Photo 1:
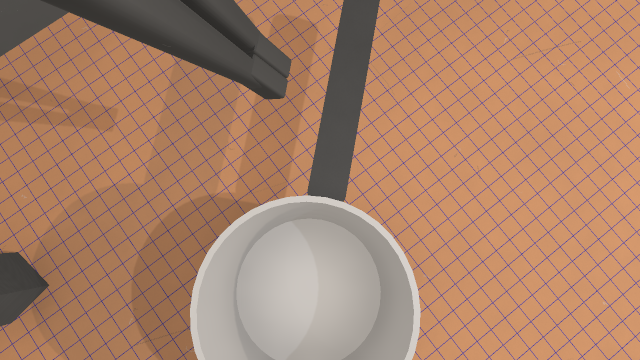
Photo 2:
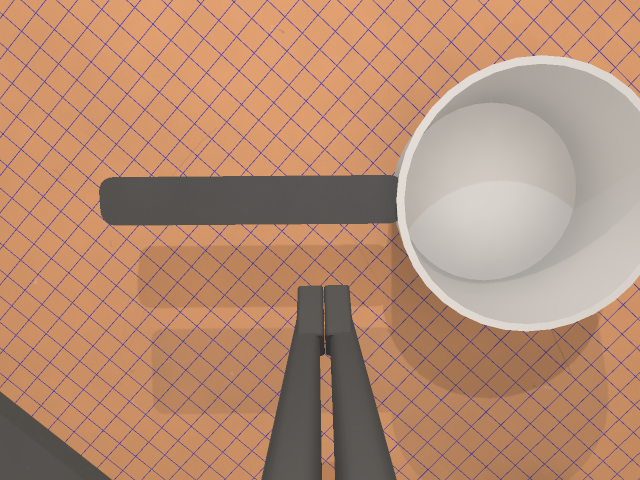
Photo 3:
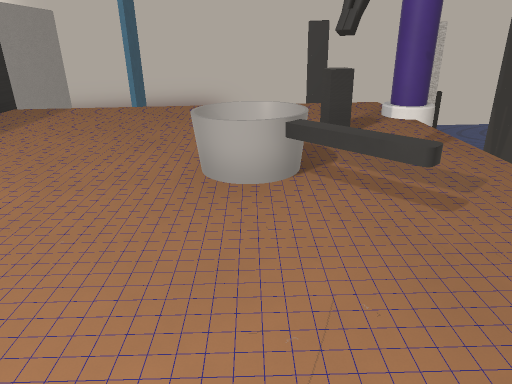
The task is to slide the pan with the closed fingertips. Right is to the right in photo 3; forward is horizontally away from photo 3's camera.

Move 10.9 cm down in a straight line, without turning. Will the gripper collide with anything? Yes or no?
No
